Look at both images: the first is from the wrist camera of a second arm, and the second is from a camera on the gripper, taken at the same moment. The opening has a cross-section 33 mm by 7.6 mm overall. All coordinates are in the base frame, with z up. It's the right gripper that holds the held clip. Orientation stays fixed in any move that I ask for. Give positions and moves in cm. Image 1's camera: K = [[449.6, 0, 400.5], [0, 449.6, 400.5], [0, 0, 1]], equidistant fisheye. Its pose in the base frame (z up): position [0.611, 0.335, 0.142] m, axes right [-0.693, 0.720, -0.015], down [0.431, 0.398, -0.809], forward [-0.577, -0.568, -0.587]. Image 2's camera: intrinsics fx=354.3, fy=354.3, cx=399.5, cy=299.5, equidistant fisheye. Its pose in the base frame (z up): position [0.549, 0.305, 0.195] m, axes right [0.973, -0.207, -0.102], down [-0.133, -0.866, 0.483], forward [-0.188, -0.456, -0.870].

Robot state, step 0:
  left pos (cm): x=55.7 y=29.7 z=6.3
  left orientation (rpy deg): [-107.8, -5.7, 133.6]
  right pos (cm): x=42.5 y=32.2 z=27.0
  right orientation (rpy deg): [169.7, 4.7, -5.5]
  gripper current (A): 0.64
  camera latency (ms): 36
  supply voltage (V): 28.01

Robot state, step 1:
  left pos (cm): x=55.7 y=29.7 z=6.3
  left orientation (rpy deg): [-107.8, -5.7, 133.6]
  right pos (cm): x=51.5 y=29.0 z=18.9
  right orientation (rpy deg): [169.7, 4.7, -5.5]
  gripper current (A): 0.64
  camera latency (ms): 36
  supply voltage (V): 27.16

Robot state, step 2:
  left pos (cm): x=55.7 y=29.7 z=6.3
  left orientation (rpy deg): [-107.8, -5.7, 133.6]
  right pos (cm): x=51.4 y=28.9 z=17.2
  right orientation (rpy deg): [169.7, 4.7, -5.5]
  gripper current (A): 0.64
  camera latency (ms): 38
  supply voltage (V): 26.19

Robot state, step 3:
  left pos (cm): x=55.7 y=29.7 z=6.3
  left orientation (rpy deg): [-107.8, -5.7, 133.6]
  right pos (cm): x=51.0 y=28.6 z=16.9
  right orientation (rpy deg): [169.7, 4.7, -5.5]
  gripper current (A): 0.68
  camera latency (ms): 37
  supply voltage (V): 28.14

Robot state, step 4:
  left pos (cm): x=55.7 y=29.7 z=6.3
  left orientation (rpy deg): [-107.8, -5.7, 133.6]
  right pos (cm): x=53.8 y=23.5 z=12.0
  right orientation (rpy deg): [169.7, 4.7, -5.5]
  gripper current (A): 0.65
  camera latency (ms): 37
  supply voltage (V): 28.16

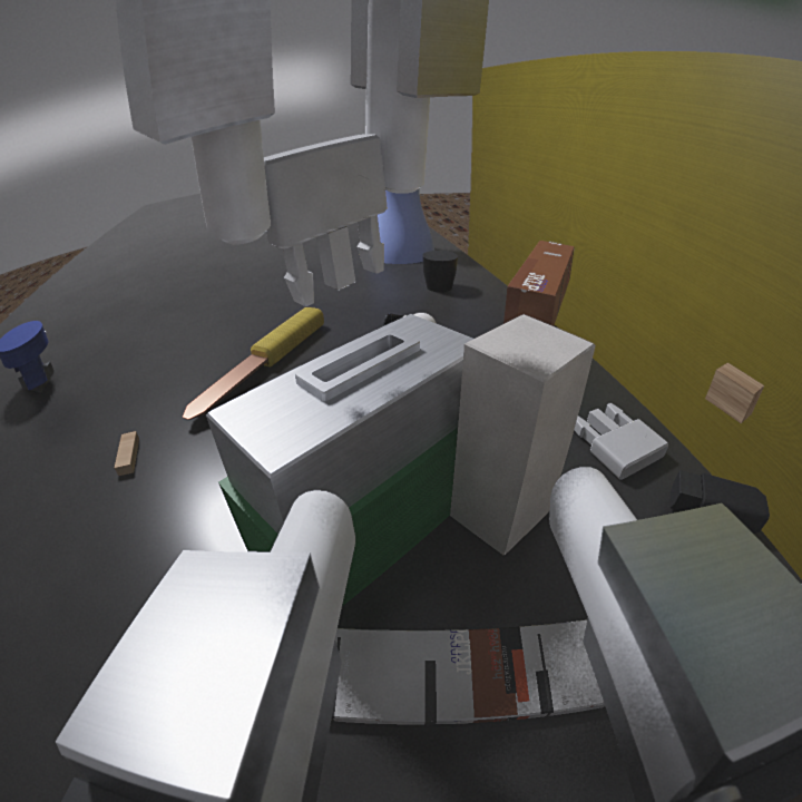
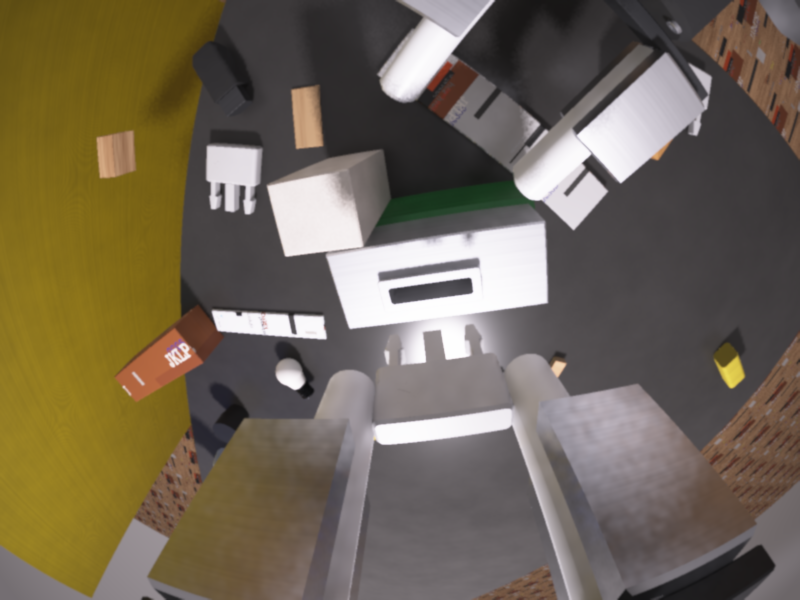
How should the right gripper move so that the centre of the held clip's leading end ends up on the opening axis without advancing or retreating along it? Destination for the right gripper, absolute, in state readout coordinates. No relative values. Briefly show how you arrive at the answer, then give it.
Now at x=53.8 y=23.5 z=12.0
Move by x=0.0 y=0.6 z=0.0
x: 53.8 + 0.0 = 53.8
y: 23.5 + 0.6 = 24.1
z: 12.0 + 0.0 = 12.0
Answer: x=53.8 y=24.1 z=12.0
